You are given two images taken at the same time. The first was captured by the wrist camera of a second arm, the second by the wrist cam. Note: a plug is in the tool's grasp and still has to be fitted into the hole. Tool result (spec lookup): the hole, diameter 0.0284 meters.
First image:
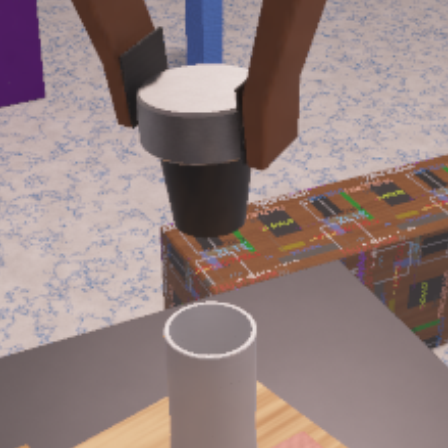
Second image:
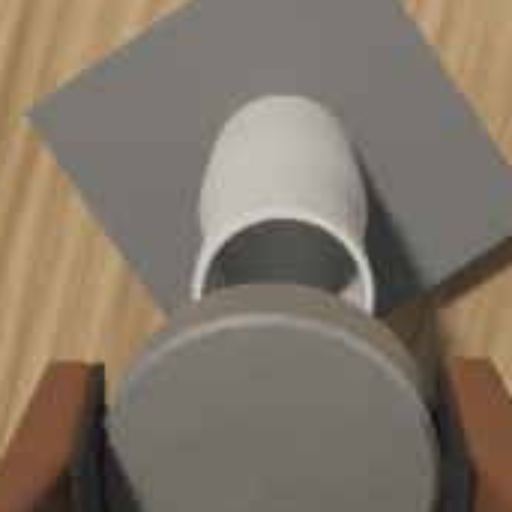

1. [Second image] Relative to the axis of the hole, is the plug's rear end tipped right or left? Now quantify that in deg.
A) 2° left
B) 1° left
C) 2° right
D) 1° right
A
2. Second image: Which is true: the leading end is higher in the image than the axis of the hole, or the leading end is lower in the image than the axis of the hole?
higher
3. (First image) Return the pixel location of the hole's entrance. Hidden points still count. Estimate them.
(210, 328)
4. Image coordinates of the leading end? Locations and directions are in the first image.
(209, 219)
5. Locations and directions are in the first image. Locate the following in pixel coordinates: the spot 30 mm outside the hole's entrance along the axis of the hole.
(208, 254)
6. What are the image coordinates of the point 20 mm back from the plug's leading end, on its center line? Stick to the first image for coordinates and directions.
(206, 162)
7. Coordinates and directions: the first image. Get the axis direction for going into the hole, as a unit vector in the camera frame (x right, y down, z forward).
[-0.01, 0.82, 0.57]
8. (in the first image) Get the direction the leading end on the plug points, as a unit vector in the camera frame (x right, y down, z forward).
[0.03, 0.83, 0.55]
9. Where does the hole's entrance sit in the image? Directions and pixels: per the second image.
(283, 297)
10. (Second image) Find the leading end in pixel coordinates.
(283, 364)
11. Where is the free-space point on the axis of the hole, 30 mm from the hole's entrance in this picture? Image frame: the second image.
(283, 347)
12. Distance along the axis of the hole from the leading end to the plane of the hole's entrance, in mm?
42.5 mm
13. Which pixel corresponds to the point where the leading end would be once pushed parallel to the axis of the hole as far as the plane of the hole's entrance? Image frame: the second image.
(283, 290)
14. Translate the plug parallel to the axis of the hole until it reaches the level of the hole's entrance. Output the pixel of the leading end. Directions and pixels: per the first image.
(212, 327)
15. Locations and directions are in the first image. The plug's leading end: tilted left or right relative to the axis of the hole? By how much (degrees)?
right, 2°
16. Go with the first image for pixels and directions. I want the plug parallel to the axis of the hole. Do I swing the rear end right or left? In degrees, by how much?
right, 2°
